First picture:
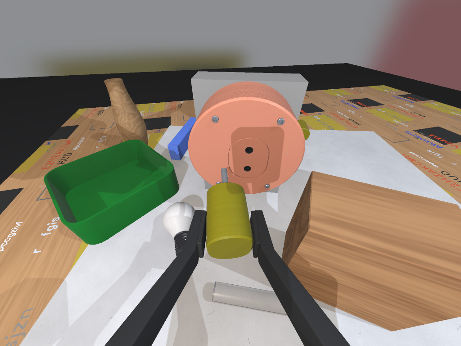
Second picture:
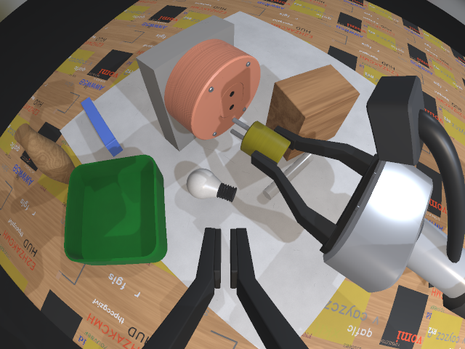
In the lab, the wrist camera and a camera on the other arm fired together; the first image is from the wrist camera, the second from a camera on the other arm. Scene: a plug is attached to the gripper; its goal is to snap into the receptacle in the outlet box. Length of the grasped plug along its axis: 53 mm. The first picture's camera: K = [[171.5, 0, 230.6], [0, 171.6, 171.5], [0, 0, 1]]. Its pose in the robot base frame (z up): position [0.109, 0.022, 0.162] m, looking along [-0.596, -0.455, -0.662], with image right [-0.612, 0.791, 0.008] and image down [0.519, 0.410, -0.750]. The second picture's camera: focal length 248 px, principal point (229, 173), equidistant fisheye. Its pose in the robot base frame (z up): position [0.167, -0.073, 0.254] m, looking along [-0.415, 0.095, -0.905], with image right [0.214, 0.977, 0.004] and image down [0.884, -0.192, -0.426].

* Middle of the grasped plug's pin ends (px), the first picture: (224, 178)
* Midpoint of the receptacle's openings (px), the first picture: (248, 159)
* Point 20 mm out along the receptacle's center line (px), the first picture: (248, 176)
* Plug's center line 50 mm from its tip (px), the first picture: (229, 243)
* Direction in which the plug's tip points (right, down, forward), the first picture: [-0.09, -0.73, 0.68]
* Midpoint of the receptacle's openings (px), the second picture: (231, 100)
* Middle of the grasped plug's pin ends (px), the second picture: (232, 125)
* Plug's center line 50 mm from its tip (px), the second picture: (278, 154)
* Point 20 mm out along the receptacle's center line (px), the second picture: (247, 111)
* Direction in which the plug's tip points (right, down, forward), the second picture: [-0.82, -0.55, 0.15]
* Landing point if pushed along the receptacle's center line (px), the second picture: (218, 114)
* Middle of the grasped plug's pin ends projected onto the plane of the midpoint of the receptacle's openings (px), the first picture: (226, 163)
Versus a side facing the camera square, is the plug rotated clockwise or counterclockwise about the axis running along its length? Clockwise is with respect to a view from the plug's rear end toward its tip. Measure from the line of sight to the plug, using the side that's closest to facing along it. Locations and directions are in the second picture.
Clockwise
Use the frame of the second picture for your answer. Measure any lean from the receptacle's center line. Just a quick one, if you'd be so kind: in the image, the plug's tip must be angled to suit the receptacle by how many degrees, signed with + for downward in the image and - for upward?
-5.0°
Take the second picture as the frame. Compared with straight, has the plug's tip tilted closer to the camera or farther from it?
Closer to the camera.
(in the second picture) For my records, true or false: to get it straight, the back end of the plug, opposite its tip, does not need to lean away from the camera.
True
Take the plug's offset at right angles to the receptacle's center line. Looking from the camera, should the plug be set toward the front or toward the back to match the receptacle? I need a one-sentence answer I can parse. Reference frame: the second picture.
It should be set toward the back.
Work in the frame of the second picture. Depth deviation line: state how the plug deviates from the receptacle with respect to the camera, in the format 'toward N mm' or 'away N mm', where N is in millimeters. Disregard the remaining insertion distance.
toward 5.1 mm
